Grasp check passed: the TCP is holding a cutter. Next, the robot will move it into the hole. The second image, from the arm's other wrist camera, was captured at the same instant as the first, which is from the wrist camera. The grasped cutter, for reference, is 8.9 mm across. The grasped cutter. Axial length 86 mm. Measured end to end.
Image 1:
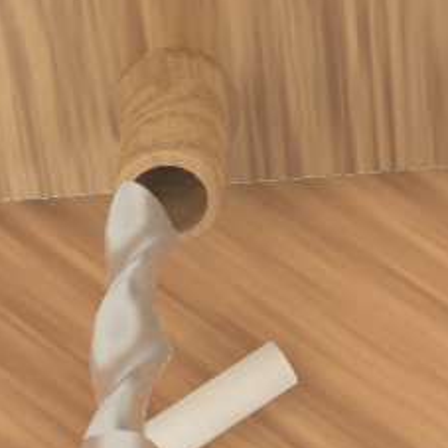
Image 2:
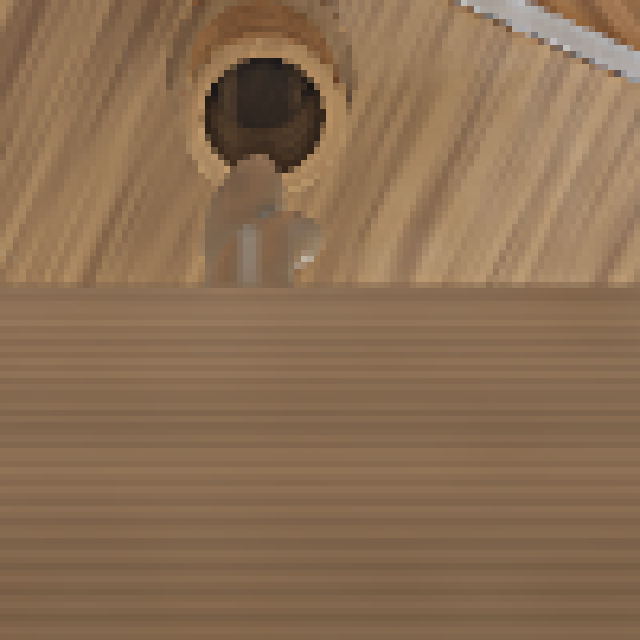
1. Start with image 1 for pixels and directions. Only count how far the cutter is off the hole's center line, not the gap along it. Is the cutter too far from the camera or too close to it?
Too close to the camera, by 5 mm.
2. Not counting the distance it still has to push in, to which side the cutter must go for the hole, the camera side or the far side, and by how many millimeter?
To the far side, 5 mm.
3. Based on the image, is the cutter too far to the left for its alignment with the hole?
Yes
